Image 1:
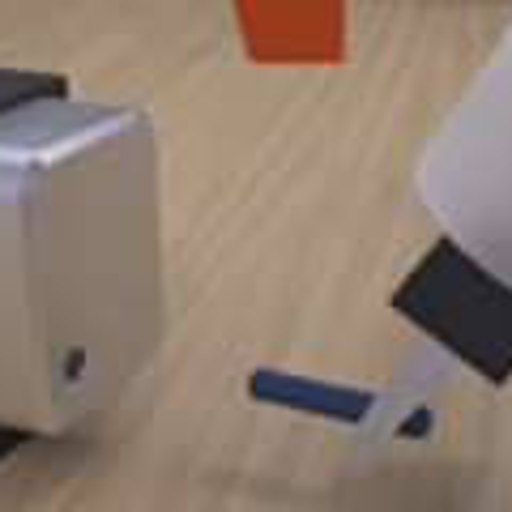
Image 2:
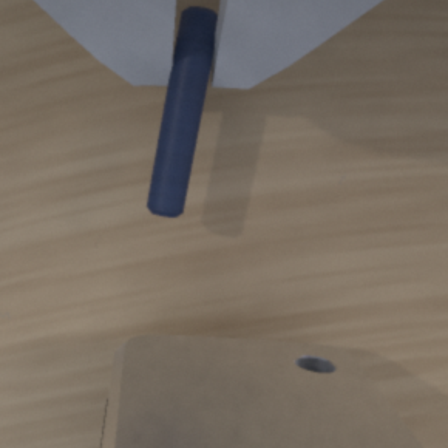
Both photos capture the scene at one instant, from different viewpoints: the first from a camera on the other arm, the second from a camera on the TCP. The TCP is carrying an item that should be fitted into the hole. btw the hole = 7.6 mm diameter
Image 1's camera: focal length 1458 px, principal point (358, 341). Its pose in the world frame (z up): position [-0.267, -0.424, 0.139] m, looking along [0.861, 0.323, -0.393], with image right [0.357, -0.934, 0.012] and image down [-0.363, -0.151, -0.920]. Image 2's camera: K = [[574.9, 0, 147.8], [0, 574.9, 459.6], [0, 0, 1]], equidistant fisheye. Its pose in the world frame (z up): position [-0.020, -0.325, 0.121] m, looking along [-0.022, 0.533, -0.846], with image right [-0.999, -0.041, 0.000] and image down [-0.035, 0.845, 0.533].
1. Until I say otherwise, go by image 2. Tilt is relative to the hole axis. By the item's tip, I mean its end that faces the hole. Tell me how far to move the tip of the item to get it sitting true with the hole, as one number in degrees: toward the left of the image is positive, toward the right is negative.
-6.9°
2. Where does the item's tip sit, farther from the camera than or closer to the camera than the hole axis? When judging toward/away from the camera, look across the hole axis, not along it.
farther
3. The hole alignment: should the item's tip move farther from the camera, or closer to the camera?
closer
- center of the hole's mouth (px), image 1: (76, 365)
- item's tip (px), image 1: (253, 382)
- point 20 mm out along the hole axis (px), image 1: (171, 382)
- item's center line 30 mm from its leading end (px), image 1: (385, 414)
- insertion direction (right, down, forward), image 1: [-0.93, -0.15, 0.32]
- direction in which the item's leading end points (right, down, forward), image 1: [-0.88, -0.19, 0.43]
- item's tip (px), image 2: (163, 215)
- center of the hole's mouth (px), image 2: (315, 364)
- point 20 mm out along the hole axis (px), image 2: (332, 257)
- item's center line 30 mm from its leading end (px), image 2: (193, 56)
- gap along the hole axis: 23.1 mm
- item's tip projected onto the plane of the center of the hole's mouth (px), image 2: (157, 333)
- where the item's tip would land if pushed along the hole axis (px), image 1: (151, 364)
